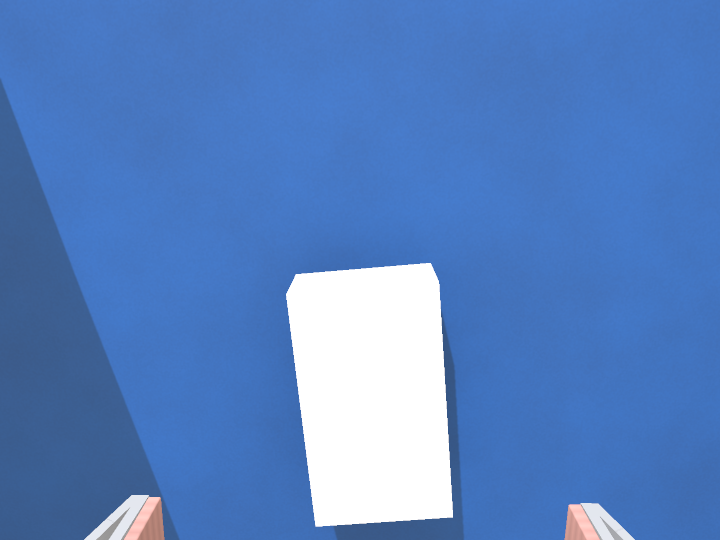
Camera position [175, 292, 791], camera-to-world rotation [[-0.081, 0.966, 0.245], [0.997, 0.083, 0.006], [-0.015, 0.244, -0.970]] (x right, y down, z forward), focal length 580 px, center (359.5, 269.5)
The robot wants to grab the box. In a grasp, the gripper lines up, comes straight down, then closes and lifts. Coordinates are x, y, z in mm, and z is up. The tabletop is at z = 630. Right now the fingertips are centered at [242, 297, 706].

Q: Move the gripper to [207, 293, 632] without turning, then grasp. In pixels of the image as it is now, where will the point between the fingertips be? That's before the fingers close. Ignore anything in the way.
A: [361, 241]

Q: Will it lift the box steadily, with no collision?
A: No
